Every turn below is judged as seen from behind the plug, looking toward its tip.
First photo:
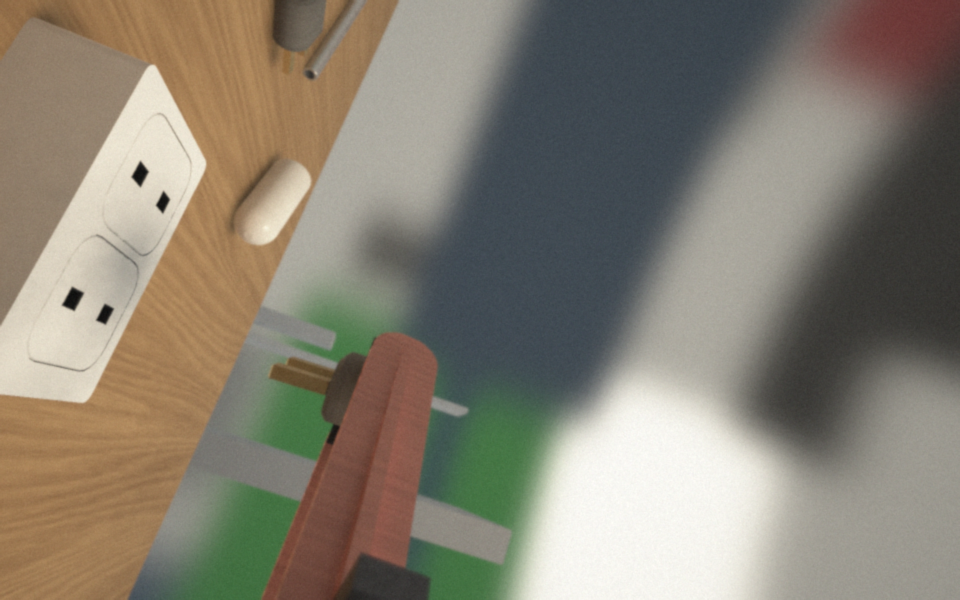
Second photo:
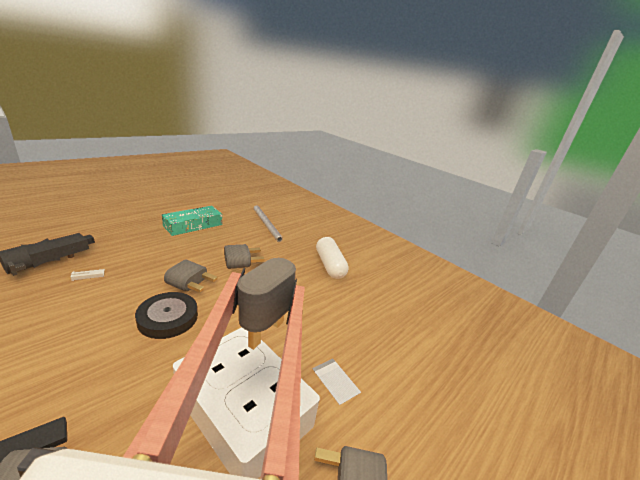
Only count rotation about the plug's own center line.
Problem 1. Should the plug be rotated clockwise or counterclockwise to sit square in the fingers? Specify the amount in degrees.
29° counterclockwise
